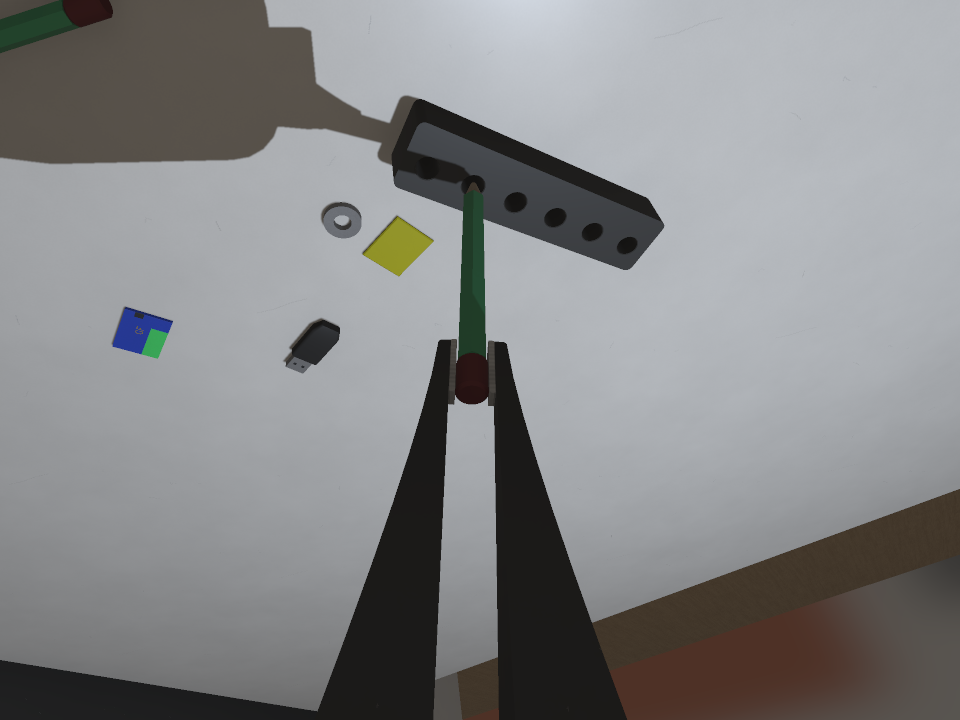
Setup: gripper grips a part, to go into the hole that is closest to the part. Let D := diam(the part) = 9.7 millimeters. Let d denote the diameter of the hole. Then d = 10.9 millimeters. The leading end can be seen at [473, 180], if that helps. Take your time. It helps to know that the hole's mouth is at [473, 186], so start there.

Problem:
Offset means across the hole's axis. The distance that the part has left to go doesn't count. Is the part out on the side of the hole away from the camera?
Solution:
No
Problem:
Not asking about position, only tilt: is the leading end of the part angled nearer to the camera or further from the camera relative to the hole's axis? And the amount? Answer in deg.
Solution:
Further, 7 degrees
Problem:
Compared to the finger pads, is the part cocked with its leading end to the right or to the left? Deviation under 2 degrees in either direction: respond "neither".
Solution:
neither
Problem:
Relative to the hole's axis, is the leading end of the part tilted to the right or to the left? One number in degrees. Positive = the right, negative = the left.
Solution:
+7
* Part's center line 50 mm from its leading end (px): [473, 237]
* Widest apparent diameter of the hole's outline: 24 px
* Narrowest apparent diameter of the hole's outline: 21 px
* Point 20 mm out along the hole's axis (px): [479, 210]
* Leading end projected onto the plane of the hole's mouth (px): [472, 178]
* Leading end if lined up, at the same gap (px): [473, 188]
